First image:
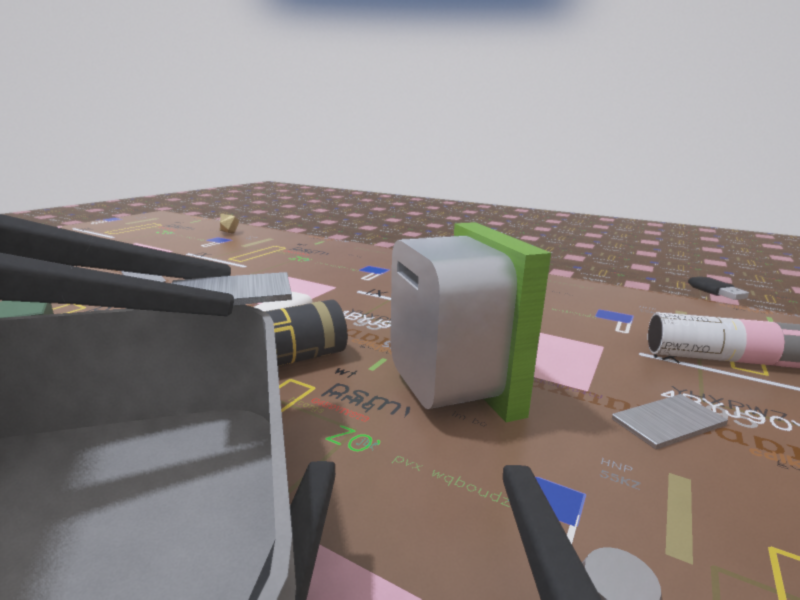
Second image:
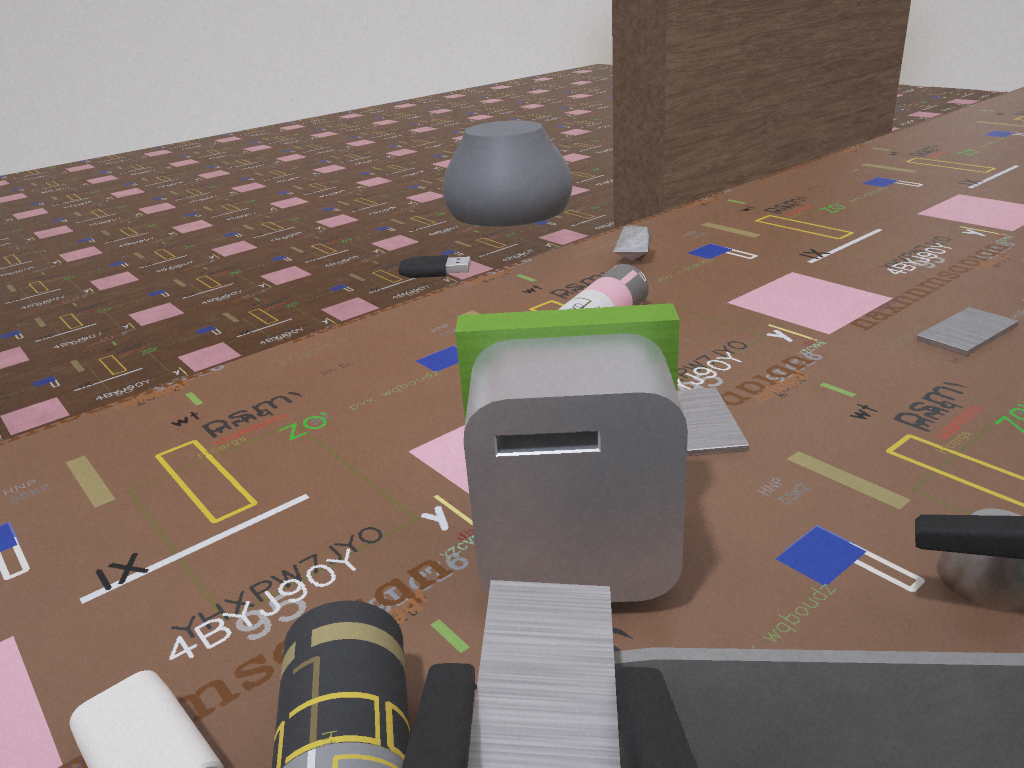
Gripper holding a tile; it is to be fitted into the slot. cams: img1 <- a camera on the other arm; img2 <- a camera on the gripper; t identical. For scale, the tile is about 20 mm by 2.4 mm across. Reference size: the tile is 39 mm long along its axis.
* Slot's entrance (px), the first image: (407, 274)
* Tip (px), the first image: (289, 285)
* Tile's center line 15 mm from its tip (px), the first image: (245, 288)
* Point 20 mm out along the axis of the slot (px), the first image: (356, 278)
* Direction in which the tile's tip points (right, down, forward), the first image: [0.96, -0.09, 0.28]
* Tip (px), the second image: (549, 587)
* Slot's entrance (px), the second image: (547, 443)
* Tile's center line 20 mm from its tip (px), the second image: (546, 682)
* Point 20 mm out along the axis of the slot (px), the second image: (549, 498)
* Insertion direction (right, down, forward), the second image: [0.02, -0.47, 0.88]
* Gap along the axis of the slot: 44.5 mm
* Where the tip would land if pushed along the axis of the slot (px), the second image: (544, 445)
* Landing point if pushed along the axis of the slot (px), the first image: (406, 275)

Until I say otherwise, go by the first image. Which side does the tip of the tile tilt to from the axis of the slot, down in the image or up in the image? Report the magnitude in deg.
1° down

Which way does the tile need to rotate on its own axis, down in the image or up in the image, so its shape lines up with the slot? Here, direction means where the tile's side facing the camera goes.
Up

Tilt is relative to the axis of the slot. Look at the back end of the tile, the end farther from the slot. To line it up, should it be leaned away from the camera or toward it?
Toward it

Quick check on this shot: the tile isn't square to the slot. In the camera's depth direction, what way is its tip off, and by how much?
Toward the camera, 3°

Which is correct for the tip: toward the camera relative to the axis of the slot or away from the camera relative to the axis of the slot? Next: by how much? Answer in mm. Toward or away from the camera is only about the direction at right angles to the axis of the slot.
0.8 mm away

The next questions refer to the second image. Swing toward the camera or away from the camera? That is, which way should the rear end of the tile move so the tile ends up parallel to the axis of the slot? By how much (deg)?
0°
